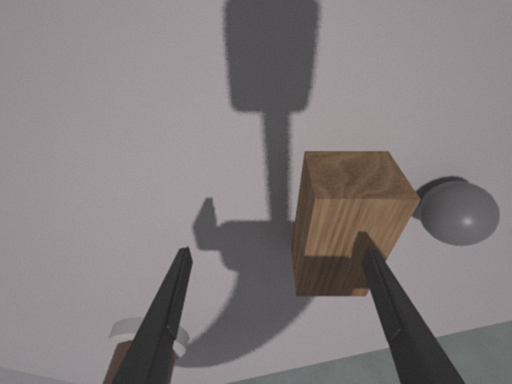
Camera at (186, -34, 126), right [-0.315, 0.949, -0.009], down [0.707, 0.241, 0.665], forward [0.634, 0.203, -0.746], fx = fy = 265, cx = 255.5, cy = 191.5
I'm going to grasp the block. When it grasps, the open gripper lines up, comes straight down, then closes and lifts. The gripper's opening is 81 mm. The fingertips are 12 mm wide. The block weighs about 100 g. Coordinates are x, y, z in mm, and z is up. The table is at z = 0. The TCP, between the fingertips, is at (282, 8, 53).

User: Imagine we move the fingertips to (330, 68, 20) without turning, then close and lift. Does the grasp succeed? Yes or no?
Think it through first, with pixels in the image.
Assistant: Open fingertips: (271, 268) and (382, 269)
Their height above the table: 20 mm
Way in: clear.
The fingers overlap it by 19 mm from their tips.
Width at the pads: 46 mm
Once gripped, the pads press on it head-on.
Weight: about 100 g
Center of mass: (338, 230), 43 mm horizontally from the middle of where it's gripped
The pads can hold that.
Answer: Yes

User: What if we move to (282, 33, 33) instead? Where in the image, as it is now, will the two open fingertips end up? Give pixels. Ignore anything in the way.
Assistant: (244, 230) and (392, 232)

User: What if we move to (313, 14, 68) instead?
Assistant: (186, 315) and (346, 317)

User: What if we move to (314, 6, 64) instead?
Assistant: (172, 306) and (330, 308)

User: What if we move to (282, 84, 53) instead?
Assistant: (335, 281) and (489, 283)

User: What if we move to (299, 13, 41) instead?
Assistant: (198, 254) and (346, 256)

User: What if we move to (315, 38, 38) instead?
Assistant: (234, 272) and (366, 273)

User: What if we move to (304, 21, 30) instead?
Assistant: (214, 246) and (350, 247)

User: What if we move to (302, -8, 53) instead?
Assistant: (151, 270) and (312, 272)
